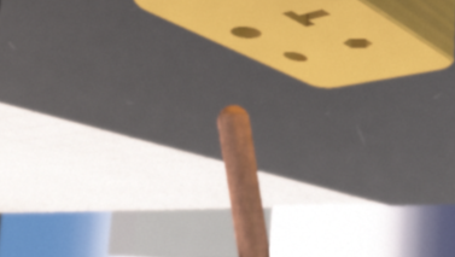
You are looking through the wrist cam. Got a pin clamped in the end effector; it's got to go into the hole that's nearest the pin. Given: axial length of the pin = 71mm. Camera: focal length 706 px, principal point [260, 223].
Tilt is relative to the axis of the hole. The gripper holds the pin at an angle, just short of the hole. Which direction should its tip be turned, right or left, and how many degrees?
Right, 13 degrees
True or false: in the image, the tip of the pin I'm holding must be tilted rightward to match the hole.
True
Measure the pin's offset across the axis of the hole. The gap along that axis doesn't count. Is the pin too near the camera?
Yes
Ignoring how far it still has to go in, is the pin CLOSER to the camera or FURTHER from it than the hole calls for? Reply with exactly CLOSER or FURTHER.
CLOSER
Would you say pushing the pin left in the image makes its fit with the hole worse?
Yes
